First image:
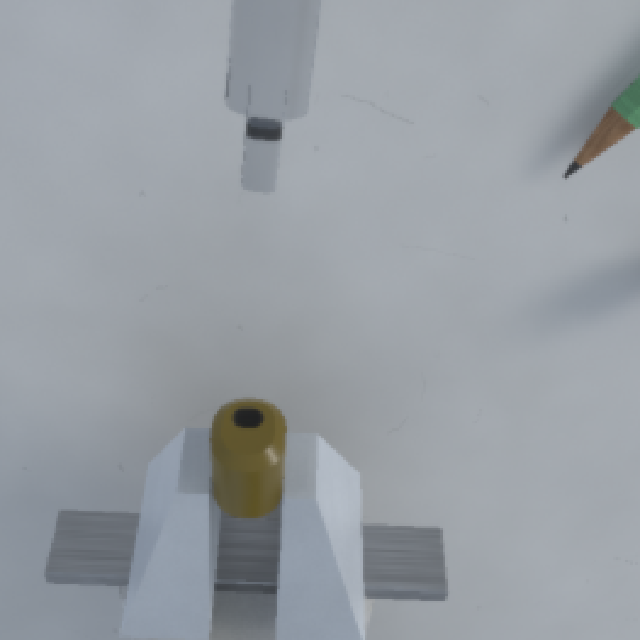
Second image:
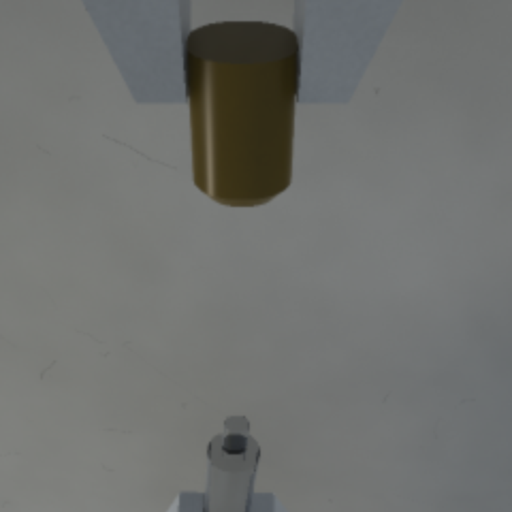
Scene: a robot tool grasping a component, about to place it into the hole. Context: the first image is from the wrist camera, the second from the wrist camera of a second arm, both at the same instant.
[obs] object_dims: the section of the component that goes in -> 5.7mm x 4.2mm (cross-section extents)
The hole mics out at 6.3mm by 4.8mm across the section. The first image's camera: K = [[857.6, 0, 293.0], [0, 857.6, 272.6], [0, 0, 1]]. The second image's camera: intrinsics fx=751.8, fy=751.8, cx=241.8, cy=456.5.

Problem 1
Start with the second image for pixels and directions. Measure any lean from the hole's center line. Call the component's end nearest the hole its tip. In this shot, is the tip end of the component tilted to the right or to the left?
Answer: It's tilted to the right.
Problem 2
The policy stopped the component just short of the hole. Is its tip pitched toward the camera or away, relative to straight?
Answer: Its tip is pitched toward the camera.
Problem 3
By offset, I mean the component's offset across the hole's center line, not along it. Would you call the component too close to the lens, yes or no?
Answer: No
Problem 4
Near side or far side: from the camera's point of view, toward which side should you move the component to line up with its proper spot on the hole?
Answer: Near side
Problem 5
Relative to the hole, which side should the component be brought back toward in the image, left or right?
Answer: Right
